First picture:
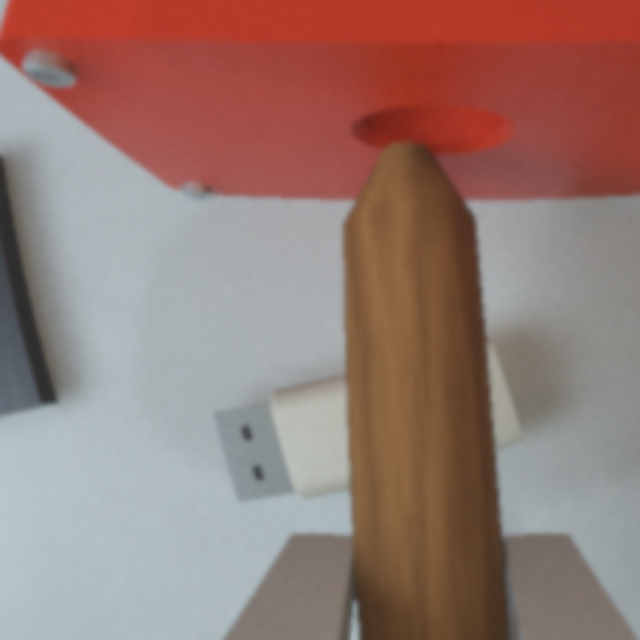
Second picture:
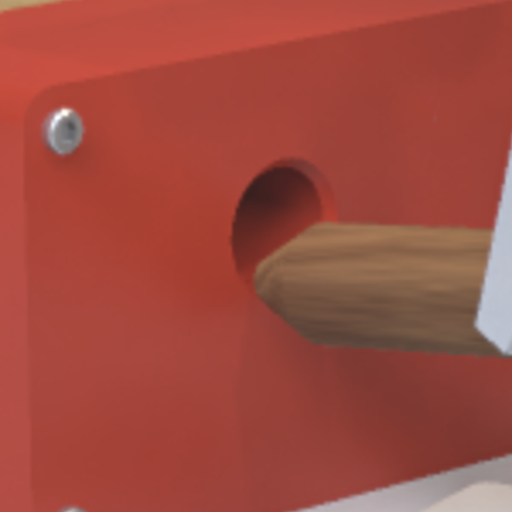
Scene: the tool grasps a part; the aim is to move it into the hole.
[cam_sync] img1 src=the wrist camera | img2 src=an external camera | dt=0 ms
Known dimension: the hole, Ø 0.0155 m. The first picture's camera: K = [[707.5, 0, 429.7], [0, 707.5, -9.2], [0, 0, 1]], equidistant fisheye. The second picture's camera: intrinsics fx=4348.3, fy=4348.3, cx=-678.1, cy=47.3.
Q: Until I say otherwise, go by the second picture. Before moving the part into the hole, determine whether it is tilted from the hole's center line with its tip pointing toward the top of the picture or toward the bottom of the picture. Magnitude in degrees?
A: Down, 7°
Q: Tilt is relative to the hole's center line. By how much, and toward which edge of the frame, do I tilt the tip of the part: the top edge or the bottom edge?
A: 7° toward the top edge
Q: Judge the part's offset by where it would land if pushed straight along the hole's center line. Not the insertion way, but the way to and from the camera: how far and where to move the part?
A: 1.2 mm farther from the camera
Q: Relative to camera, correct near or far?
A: Far
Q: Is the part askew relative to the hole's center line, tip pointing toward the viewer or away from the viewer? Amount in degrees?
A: Toward, 1°
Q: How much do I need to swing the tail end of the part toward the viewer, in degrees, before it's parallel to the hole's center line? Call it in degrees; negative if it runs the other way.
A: 1
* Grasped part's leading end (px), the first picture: [406, 151]
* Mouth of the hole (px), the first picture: [433, 132]
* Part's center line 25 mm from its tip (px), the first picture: [417, 368]
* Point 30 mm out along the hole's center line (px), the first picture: [433, 414]
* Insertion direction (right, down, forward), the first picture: [0.00, -0.87, 0.49]
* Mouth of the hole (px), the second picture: [284, 230]
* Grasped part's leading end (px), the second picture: [269, 280]
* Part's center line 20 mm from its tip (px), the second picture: [397, 287]
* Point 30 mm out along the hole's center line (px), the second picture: [471, 270]
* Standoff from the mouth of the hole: 0.5 mm
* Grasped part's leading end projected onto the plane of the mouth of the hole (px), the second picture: [266, 280]
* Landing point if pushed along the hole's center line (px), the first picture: [406, 147]
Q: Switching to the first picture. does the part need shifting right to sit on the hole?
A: yes
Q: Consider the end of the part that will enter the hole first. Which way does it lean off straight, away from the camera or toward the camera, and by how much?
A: Away from the camera, 7°
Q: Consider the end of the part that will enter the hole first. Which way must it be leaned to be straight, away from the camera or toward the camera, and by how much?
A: Toward the camera, 7°
